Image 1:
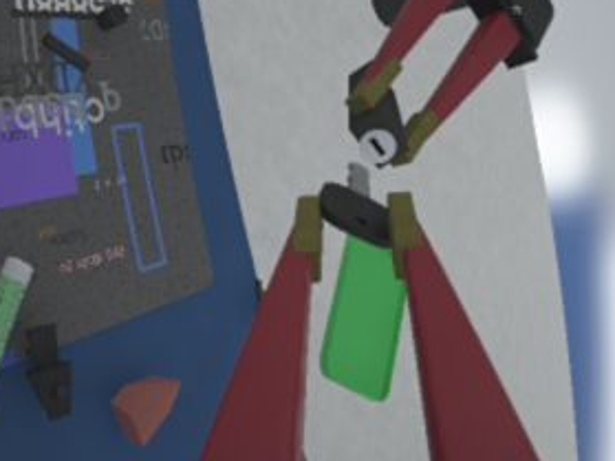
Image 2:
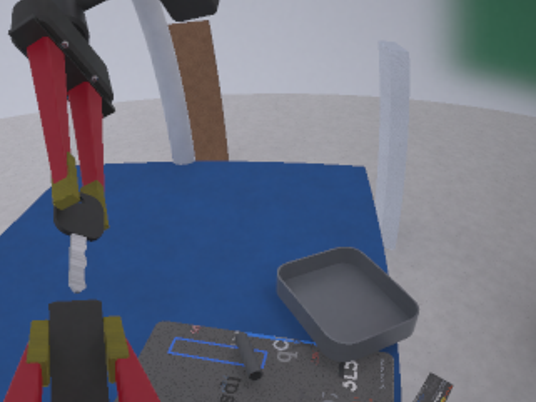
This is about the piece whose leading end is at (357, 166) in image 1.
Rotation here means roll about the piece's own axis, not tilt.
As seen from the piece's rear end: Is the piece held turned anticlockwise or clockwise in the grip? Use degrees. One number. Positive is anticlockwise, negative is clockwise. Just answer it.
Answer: -30
